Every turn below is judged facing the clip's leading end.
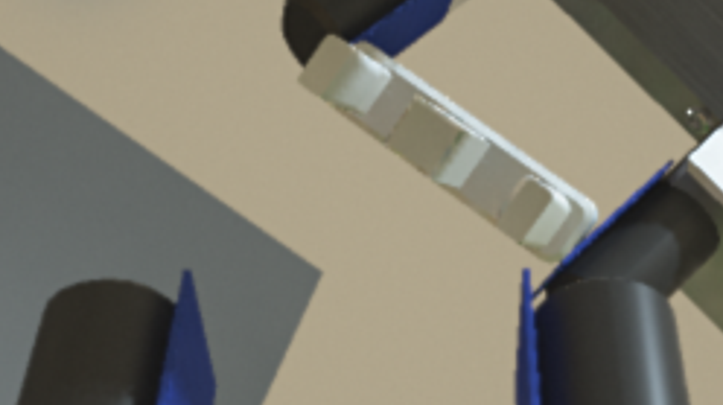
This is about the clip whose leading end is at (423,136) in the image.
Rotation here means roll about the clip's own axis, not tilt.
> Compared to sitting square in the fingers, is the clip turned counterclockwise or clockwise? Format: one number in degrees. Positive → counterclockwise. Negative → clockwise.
10
